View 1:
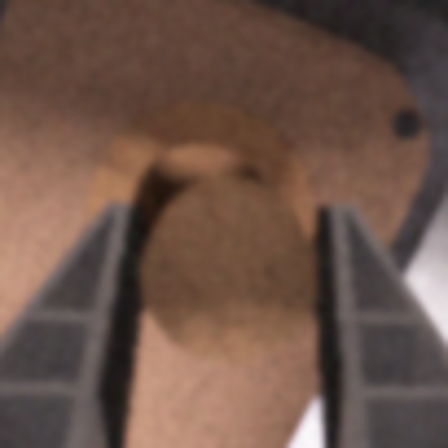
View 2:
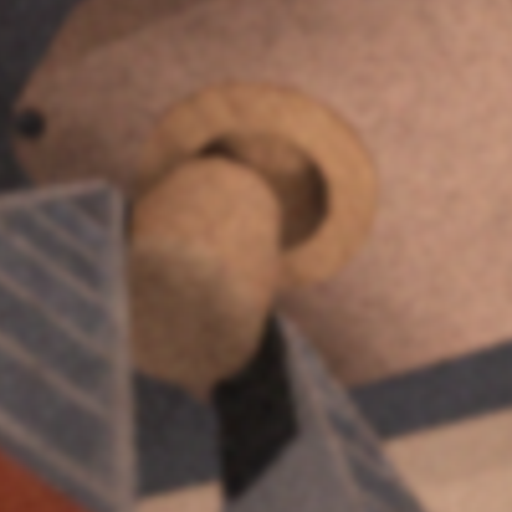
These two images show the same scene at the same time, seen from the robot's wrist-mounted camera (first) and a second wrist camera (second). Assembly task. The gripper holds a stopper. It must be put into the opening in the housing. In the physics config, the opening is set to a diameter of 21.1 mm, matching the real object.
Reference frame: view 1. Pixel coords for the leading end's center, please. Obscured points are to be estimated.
(227, 234)
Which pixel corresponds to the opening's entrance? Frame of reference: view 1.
(200, 214)
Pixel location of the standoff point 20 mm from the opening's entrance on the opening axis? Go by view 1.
(186, 252)
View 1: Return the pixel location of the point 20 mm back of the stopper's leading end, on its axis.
(229, 273)
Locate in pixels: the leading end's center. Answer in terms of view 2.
(218, 212)
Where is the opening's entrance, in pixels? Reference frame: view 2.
(256, 194)
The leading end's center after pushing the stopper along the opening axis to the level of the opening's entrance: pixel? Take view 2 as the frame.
(230, 173)
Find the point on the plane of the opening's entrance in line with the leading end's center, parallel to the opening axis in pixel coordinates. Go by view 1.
(232, 216)
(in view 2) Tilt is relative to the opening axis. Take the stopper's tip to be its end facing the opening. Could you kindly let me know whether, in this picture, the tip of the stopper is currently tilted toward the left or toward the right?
The tip is tilted toward the right.
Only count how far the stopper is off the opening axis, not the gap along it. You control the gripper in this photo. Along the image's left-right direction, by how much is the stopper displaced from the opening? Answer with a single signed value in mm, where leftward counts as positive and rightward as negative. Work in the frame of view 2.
+4.2 mm
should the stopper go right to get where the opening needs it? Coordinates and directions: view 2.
yes
